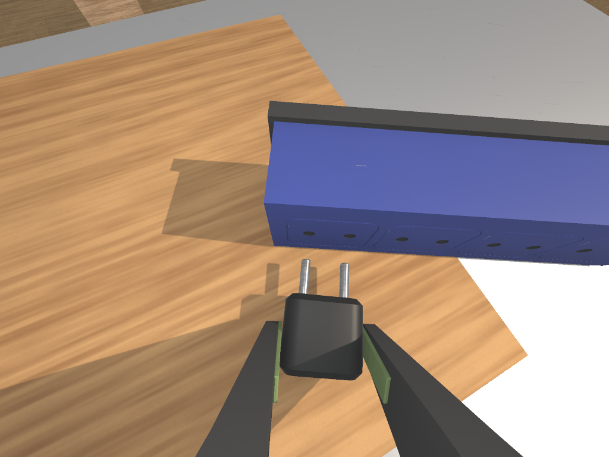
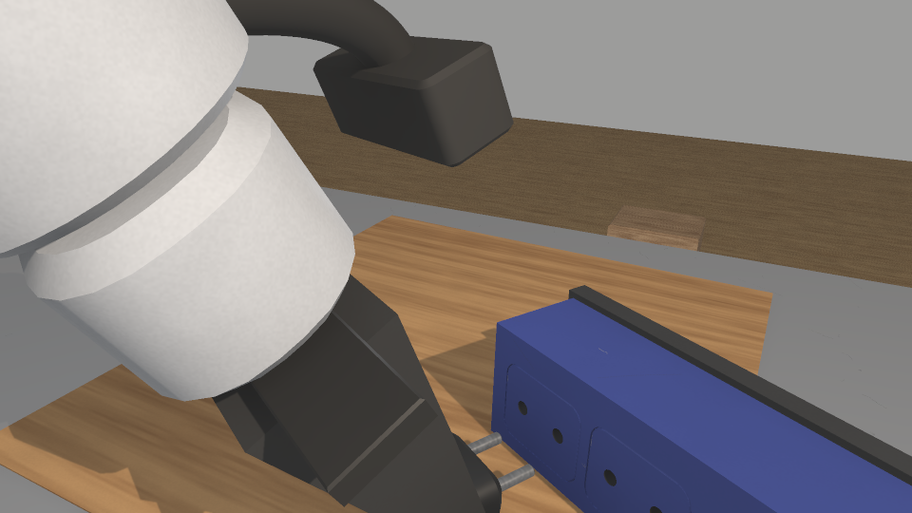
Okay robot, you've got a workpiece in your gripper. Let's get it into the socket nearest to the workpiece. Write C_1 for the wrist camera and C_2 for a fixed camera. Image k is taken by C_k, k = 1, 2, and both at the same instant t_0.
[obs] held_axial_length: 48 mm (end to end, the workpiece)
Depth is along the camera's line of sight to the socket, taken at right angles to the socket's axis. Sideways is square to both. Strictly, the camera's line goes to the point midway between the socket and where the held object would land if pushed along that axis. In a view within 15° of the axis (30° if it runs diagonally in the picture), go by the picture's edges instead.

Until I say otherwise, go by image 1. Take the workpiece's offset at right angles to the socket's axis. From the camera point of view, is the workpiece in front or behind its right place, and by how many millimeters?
Behind, 9.5 mm
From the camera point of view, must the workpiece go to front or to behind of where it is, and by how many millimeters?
To front, 9.5 mm
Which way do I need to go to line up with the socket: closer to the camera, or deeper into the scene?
Closer to the camera.
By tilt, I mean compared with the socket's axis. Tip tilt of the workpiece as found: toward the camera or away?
As found, the tip is tilted 3° toward the camera.
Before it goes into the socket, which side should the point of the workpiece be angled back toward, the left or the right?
It should be angled back toward the left.
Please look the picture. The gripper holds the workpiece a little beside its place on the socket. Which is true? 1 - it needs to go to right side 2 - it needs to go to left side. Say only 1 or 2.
1
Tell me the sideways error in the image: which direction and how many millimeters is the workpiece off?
Left, 1.6 mm
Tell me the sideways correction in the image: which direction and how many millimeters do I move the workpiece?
Right, 1.6 mm
